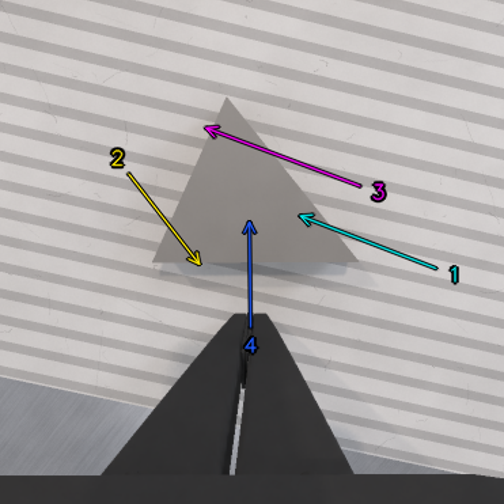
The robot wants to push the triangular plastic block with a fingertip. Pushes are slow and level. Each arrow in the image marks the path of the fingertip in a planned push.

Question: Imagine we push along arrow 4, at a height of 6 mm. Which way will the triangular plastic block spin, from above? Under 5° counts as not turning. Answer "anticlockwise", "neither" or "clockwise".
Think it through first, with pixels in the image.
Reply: The push goes from [250, 327] to [249, 222].
In the image, it goes mostly up.
The center of mass is at [247, 205].
The push's line passes through the center of mass.
Pushing up, through the center of mass, slides it with almost no turn.
Answer: neither
